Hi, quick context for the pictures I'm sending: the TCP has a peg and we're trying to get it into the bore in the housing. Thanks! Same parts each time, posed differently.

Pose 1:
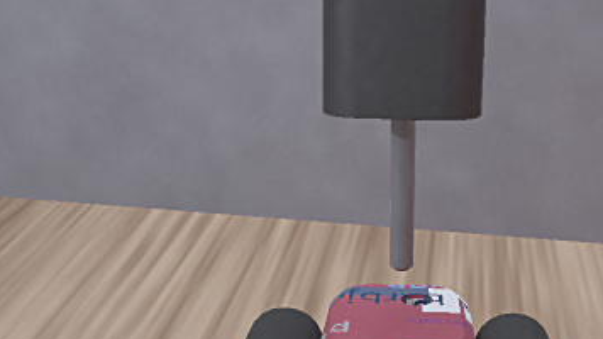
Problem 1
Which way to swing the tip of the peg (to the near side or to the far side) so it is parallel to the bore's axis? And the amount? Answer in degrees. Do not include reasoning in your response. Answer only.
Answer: 5° to the near side
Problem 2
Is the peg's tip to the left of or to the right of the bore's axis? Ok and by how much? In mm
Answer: 3 mm left
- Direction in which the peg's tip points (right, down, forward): [-0.01, 0.96, 0.28]

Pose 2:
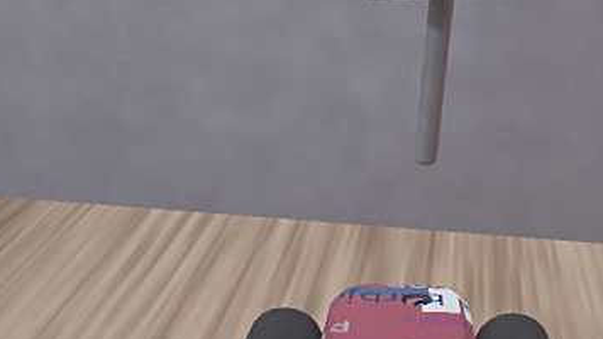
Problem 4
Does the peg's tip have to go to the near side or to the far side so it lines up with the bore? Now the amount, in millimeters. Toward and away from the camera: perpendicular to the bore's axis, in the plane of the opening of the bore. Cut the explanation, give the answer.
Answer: 5 mm to the near side
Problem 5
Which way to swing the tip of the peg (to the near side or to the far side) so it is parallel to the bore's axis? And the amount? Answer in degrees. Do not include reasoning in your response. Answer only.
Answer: 5° to the near side
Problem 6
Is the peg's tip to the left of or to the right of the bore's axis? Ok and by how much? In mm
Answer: 1 mm right
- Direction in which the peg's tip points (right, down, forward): [-0.09, 0.96, 0.28]

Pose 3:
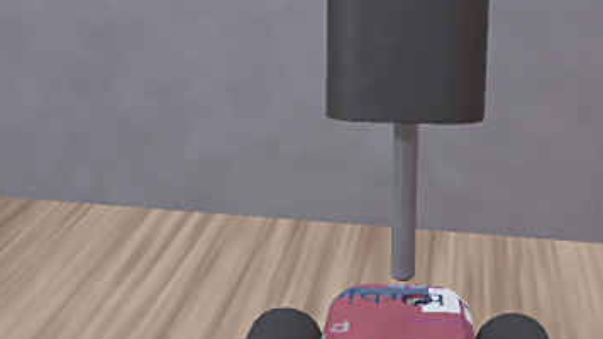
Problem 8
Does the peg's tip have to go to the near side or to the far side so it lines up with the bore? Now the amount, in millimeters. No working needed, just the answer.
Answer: 3 mm to the far side
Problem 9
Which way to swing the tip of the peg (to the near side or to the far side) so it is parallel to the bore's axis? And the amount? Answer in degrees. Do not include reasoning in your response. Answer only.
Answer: 1° to the far side
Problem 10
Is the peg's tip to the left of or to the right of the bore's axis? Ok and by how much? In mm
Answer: 3 mm left
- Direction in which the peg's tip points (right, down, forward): [-0.02, 0.98, 0.18]

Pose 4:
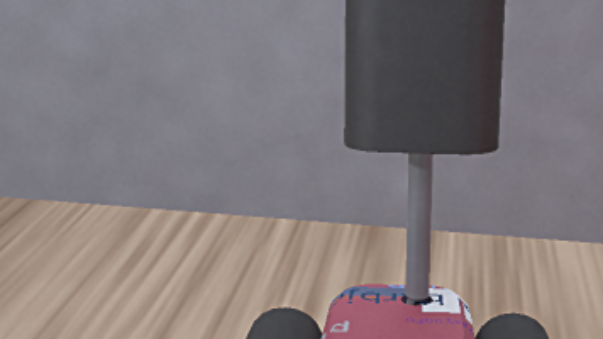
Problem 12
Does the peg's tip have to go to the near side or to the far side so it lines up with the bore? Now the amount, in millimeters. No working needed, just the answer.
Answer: 0 mm
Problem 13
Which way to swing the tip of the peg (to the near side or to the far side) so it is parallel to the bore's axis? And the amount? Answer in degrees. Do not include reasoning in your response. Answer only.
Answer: 0°
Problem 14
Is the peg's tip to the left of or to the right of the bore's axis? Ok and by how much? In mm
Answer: 0 mm
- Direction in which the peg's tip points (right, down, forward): [-0.02, 0.98, 0.19]

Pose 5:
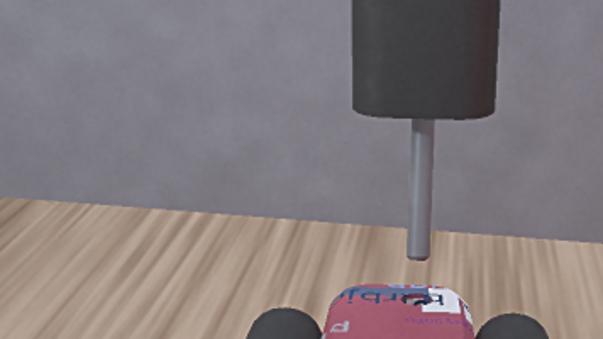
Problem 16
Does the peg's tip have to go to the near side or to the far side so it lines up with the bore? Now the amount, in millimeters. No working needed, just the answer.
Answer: 2 mm to the near side
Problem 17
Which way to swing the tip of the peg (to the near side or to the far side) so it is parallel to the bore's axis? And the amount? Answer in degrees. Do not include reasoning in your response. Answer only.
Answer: 14° to the far side
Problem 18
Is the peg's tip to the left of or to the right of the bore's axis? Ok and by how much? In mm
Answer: 0 mm
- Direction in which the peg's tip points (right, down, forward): [-0.04, 1.00, -0.06]

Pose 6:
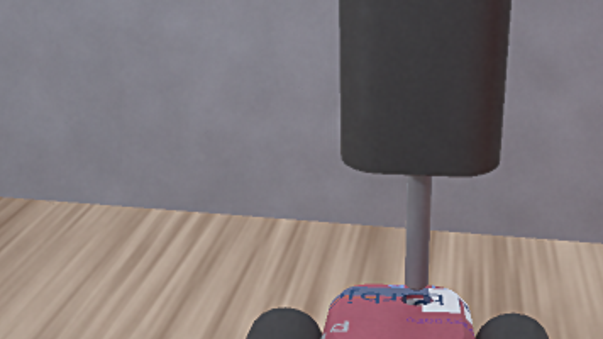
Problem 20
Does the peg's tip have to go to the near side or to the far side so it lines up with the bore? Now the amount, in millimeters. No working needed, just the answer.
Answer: 2 mm to the near side
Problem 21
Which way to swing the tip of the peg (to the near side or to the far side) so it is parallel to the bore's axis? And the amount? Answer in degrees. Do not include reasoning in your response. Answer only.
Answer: 12° to the near side
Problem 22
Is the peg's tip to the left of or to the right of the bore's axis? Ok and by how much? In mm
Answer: 0 mm
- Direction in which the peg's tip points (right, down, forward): [-0.01, 0.92, 0.40]

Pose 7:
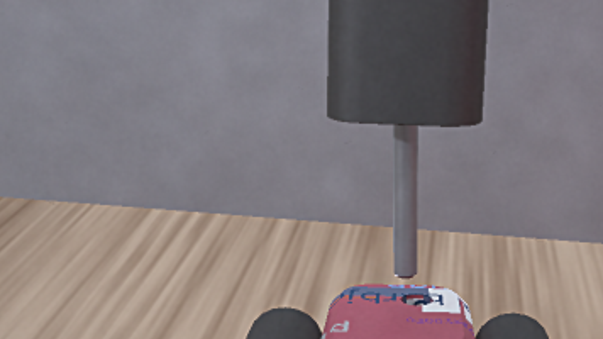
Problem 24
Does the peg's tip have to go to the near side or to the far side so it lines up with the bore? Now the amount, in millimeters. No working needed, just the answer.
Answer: 1 mm to the far side
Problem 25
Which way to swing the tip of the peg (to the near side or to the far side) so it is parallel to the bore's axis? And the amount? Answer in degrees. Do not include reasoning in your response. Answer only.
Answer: 1° to the far side
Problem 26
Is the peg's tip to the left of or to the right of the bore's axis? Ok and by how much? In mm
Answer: 2 mm left
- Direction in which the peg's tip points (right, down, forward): [0.00, 0.98, 0.18]

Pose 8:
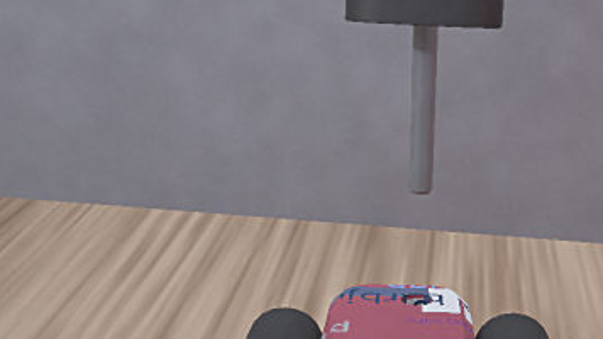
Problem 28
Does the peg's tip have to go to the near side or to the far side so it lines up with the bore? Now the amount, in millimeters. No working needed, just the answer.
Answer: 1 mm to the near side
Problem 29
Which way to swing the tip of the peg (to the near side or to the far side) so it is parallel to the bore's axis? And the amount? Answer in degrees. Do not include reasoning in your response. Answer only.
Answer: 0°
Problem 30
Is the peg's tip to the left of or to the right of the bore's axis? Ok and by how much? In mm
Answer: 0 mm
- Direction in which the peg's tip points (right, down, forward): [-0.02, 0.98, 0.19]
